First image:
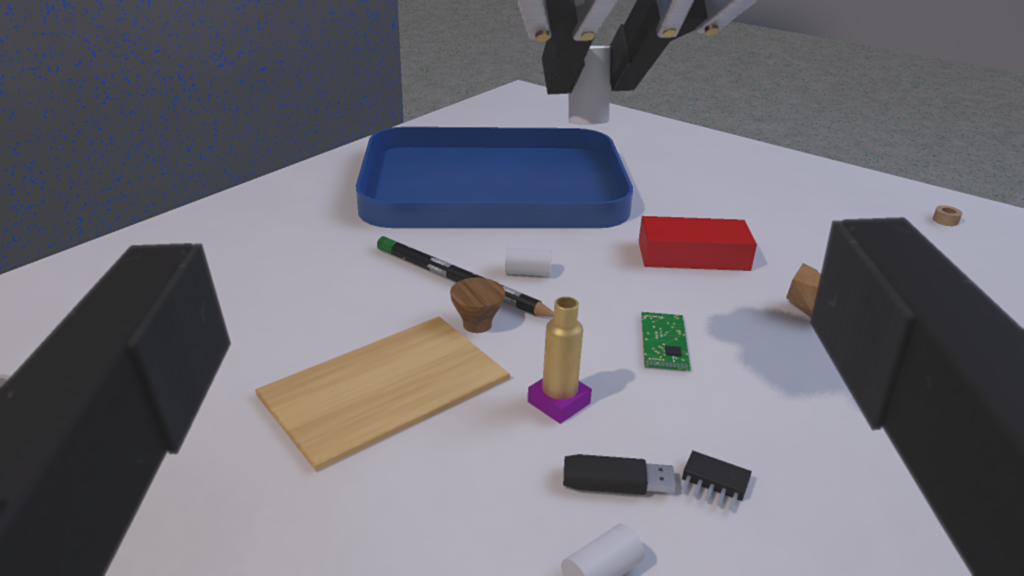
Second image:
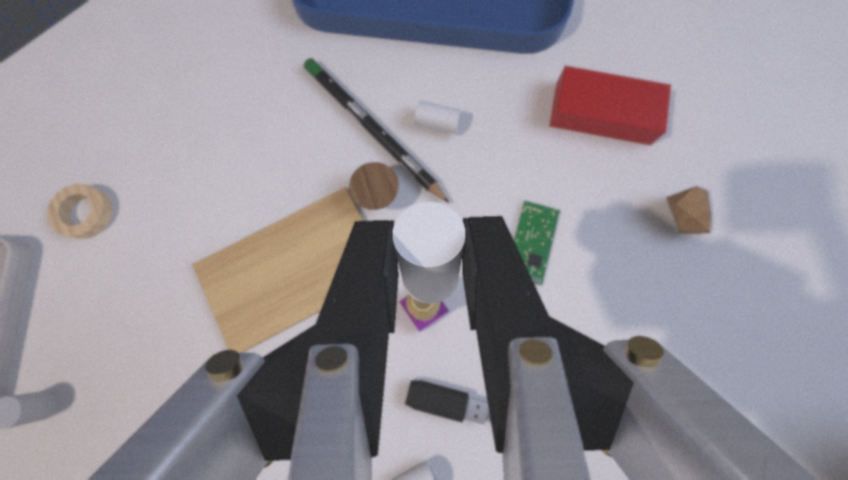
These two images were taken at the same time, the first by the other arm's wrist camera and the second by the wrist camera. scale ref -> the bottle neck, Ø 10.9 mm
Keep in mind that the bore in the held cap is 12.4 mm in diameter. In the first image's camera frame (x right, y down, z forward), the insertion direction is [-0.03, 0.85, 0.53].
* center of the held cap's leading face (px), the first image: (588,121)
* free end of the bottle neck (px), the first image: (566,302)
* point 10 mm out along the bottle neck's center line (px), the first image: (568,283)
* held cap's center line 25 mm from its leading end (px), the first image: (589,55)
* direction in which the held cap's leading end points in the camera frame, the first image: [0.03, 0.94, 0.34]
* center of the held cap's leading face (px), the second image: (430,276)
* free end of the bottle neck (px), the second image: (422,300)
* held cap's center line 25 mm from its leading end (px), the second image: (429,238)
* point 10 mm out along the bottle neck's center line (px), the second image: (422,298)
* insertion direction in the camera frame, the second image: [0.01, 0.19, 0.98]
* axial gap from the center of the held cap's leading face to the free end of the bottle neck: 83.9 mm
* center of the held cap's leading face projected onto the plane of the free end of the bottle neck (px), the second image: (429,299)
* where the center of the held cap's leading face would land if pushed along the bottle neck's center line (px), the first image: (573,301)
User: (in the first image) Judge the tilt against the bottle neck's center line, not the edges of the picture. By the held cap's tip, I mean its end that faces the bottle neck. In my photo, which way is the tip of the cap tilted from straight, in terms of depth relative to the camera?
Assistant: Toward the camera
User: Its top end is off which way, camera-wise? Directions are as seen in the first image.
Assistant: Away from the camera.
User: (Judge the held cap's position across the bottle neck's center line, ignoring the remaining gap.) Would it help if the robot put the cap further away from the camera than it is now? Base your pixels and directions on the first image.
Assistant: No
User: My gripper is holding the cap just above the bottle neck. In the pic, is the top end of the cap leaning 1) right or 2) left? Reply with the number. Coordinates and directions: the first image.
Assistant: 2
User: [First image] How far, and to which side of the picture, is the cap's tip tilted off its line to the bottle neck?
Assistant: 4° to the right
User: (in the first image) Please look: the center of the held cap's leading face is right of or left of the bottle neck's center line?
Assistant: right
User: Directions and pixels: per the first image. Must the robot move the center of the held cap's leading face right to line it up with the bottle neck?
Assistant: no
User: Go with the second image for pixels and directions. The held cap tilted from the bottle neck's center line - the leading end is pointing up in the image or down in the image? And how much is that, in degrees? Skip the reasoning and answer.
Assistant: down, 13°
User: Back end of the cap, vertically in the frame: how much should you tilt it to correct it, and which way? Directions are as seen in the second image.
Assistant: 13°, down
